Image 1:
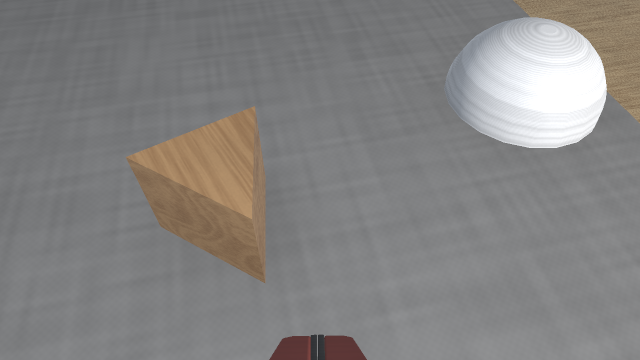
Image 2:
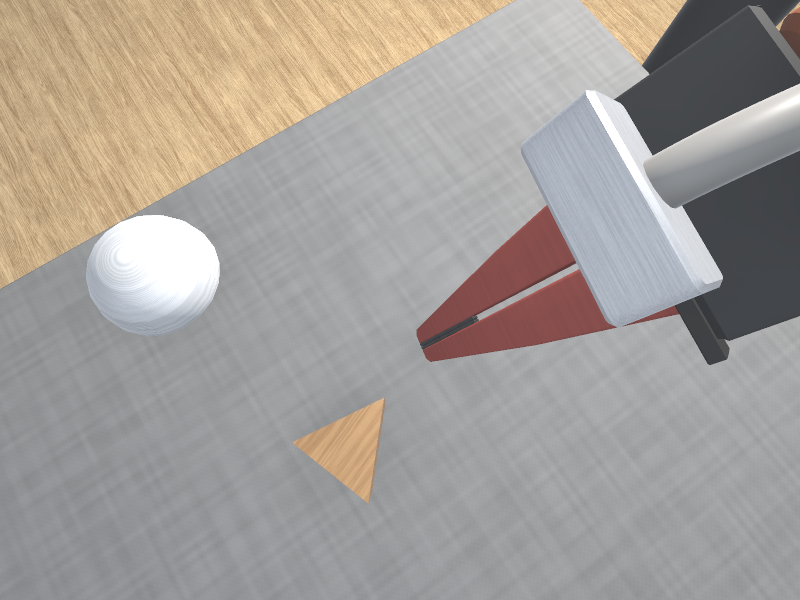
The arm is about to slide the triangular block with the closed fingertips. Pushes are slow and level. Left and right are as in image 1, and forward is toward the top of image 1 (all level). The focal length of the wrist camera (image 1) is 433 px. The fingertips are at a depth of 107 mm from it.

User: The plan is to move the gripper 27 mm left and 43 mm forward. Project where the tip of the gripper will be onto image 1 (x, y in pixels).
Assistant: (229, 203)

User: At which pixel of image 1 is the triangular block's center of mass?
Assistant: (221, 194)

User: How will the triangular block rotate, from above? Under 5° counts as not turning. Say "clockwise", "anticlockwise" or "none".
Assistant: none

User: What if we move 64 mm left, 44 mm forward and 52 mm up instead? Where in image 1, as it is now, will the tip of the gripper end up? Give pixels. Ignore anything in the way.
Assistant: (25, 57)

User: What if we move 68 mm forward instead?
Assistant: (318, 144)

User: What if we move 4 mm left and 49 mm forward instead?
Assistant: (306, 187)
